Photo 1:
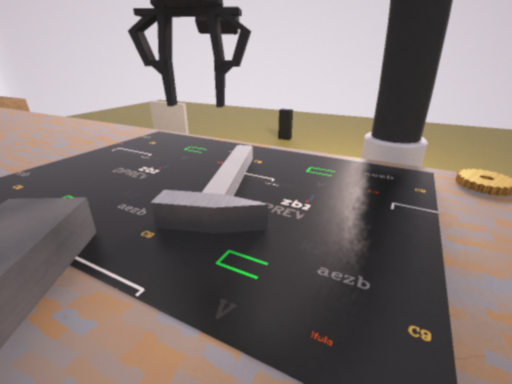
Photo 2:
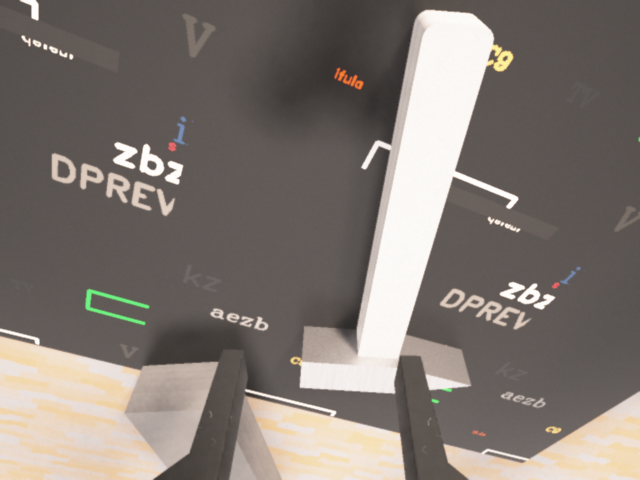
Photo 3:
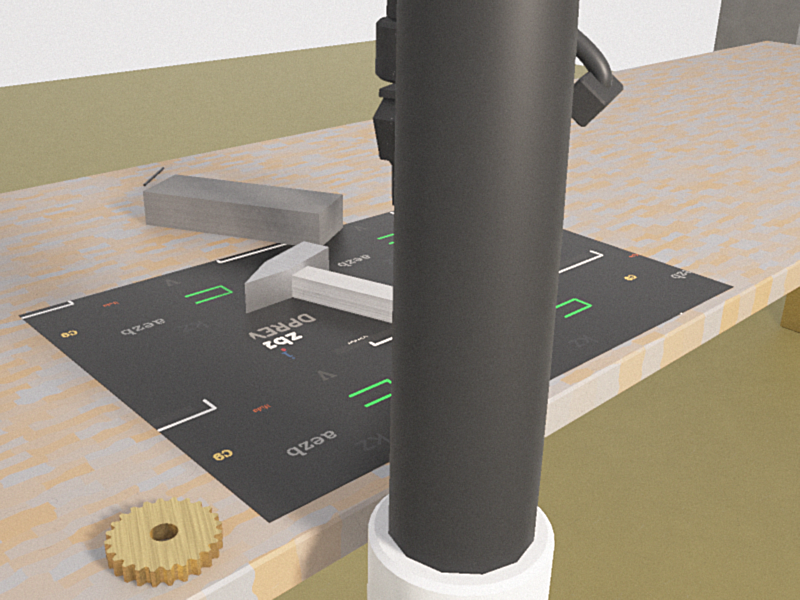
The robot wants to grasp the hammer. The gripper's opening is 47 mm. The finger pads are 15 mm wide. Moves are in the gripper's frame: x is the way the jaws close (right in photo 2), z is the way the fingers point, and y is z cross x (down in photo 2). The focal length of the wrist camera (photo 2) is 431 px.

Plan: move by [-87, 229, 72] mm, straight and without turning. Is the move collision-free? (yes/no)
no

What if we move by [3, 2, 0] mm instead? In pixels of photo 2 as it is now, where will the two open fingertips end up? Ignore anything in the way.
[254, 367] and [404, 372]

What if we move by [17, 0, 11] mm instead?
[302, 339] and [445, 343]

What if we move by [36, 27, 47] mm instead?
[350, 312] and [458, 315]

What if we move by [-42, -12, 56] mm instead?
[159, 221] and [278, 225]
